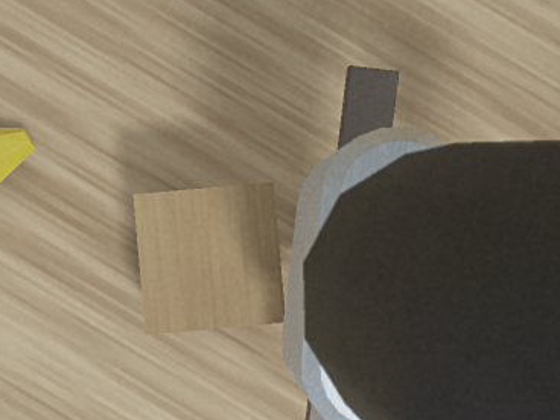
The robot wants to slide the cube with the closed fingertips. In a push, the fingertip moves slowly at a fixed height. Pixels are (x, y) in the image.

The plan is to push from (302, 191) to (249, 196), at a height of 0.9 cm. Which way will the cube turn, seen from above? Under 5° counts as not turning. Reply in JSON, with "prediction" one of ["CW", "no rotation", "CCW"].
{"prediction": "CCW"}
